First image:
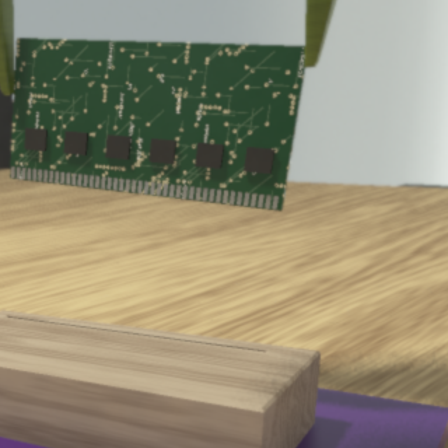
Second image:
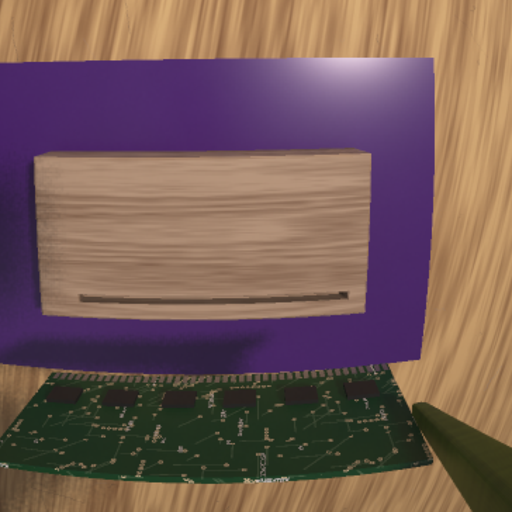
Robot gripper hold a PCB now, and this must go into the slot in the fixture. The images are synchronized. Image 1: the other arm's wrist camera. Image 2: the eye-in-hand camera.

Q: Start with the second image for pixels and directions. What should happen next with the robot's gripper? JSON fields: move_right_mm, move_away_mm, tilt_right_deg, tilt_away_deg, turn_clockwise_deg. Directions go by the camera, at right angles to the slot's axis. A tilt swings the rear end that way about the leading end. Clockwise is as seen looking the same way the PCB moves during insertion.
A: {"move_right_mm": 0.5, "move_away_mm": -5.6, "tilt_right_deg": 5, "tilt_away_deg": 1, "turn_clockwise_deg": 3}
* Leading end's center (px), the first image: (135, 193)
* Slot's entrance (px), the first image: (124, 331)
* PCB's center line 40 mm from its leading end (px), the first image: (149, 54)
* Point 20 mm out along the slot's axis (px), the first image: (125, 268)
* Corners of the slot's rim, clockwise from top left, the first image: (8, 317), (12, 315), (262, 348), (260, 350)
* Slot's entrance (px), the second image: (214, 301)
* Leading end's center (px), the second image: (216, 378)
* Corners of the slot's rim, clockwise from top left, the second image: (82, 295), (344, 292), (344, 299), (82, 302)
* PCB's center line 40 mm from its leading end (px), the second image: (201, 470)
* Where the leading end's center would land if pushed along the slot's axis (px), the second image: (213, 317)
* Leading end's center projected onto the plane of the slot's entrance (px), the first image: (132, 327)
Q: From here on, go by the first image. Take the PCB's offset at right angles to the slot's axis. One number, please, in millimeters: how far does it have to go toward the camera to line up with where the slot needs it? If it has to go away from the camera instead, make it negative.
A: +5 mm
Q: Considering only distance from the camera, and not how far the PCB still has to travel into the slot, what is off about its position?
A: It is too far from the camera
